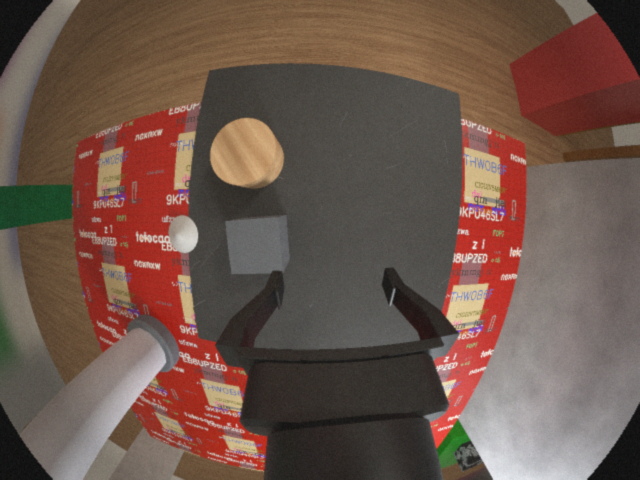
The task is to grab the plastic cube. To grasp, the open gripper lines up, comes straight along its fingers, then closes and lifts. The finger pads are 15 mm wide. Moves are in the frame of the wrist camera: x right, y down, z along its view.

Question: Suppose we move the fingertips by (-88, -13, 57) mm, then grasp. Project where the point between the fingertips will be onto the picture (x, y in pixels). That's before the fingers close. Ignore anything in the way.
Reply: (238, 253)

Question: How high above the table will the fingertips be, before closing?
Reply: 17 mm

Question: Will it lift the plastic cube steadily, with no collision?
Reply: No
